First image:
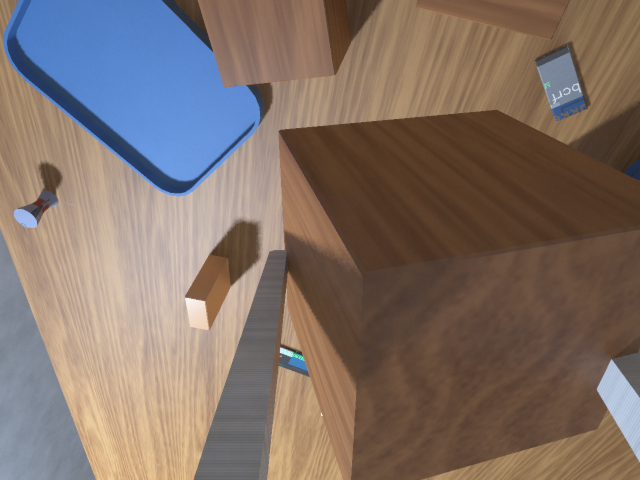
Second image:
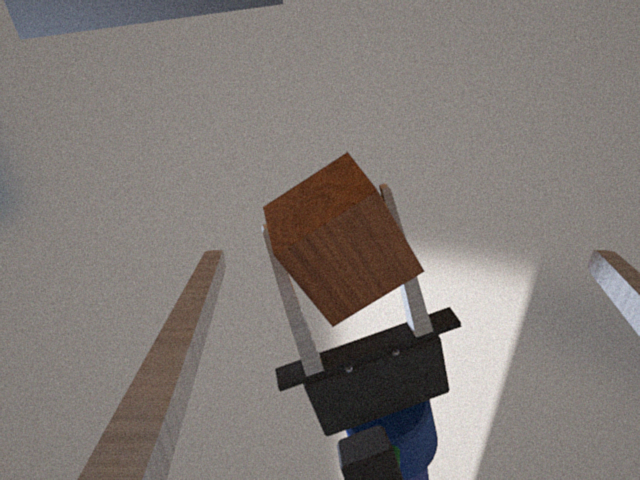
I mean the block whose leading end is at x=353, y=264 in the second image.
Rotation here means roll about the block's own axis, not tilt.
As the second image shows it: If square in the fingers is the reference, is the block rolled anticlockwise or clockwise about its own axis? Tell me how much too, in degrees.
anticlockwise, 16°
